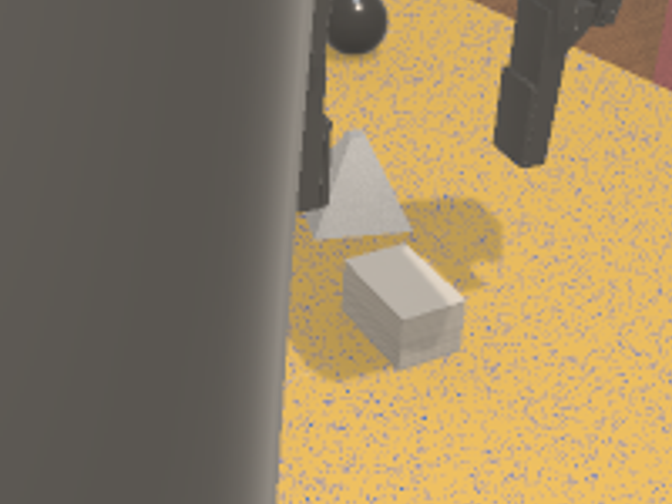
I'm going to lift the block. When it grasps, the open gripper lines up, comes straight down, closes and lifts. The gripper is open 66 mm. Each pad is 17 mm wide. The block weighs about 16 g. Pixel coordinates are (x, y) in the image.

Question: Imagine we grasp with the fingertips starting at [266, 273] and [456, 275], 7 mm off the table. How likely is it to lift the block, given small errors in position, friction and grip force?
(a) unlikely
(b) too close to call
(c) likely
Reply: a
